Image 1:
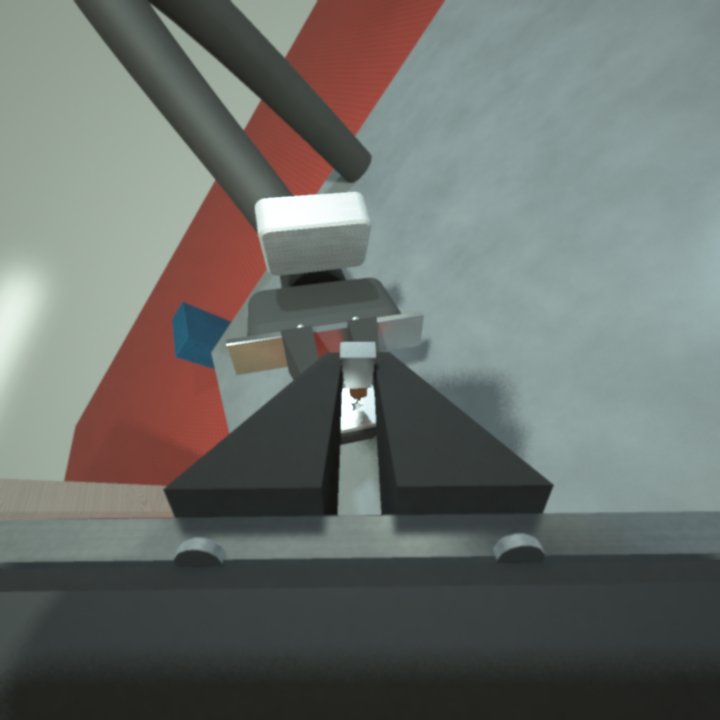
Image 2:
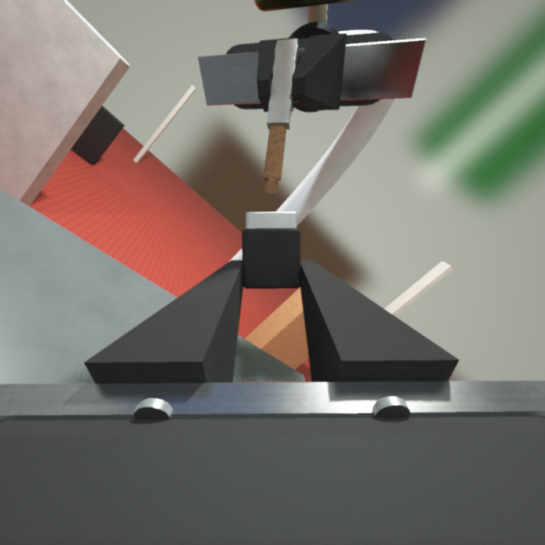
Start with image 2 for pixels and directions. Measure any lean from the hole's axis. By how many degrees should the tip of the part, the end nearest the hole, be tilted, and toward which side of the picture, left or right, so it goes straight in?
7° to the right
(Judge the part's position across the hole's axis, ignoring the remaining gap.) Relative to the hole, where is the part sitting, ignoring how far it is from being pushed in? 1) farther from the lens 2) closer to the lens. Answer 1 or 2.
2
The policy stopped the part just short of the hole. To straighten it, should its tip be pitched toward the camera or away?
Its tip should be pitched away from the camera.
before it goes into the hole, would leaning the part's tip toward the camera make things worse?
yes
